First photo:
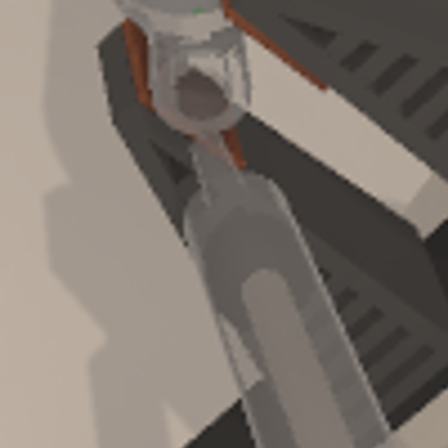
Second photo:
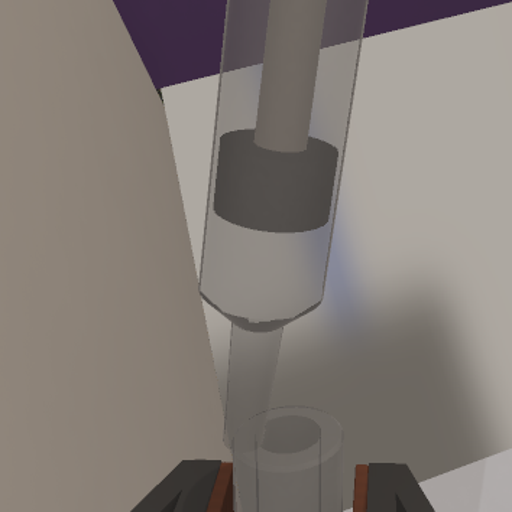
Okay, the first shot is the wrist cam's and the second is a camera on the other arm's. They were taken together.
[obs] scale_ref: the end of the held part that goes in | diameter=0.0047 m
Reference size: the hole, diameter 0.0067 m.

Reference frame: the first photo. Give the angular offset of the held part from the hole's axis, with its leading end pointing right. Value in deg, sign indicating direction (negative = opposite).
-8
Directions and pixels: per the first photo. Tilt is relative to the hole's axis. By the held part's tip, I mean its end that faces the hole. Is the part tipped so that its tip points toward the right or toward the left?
Its tip points toward the left.
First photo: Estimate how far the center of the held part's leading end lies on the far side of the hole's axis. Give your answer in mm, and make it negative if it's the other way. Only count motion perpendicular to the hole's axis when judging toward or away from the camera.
6
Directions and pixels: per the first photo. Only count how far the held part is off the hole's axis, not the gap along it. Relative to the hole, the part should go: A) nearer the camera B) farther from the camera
A
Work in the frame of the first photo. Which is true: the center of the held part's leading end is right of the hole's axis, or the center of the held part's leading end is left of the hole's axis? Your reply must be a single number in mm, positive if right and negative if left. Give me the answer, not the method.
0
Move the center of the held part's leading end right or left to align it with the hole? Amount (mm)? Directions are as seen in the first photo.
0 mm
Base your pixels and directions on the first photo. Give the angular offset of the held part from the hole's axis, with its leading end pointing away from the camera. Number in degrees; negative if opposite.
3
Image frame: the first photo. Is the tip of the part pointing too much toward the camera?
No
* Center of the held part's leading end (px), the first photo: (207,147)
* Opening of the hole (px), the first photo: (202,94)
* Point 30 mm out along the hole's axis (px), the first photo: (217,251)
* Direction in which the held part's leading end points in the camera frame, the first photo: [-0.21, -0.41, 0.89]
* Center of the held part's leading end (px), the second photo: (243,439)
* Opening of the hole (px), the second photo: (288,433)
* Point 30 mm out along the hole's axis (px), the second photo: (286,146)
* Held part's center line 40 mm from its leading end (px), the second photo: (296,18)
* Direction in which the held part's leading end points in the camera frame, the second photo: [-0.17, 0.95, 0.26]
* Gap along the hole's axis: 2 mm
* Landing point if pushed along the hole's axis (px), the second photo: (243,459)
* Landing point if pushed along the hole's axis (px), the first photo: (206,137)
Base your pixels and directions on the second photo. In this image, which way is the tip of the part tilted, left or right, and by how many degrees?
Left, 7 degrees
